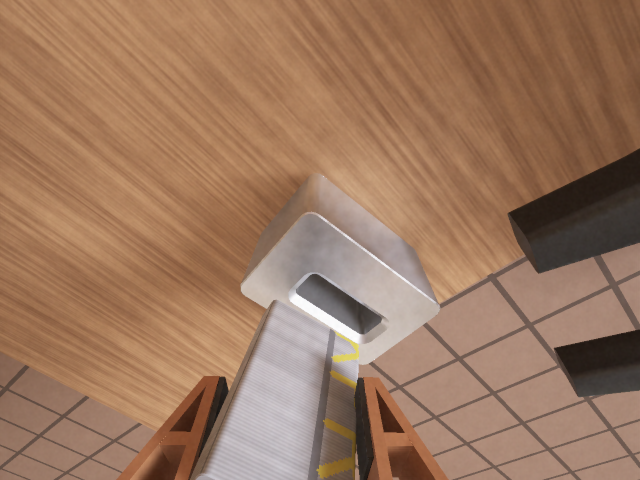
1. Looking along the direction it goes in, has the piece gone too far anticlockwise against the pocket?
Yes
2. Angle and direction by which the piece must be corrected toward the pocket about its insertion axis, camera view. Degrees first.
8.8° clockwise
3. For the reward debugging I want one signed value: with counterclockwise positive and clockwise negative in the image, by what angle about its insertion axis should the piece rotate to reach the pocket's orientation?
-8.8°
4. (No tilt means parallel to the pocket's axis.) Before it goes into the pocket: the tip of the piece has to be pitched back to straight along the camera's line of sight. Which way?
Toward the lens
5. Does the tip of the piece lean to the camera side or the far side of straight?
It leans to the far side, by 3.0°.
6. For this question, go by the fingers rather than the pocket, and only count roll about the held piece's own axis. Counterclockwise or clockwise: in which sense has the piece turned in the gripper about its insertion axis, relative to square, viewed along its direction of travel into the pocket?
Clockwise
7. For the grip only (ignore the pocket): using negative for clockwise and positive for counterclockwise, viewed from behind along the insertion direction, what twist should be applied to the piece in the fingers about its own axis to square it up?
29.0°
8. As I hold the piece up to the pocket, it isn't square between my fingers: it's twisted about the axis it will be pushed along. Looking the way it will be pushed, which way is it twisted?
Clockwise
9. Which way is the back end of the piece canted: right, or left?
It's canted left.
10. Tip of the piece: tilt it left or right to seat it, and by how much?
Left by 5.8°
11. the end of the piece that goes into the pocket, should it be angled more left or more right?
left
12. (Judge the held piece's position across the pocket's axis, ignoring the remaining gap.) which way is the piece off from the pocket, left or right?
left
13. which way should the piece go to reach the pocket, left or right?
right
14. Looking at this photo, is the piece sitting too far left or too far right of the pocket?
It's sitting too far left.
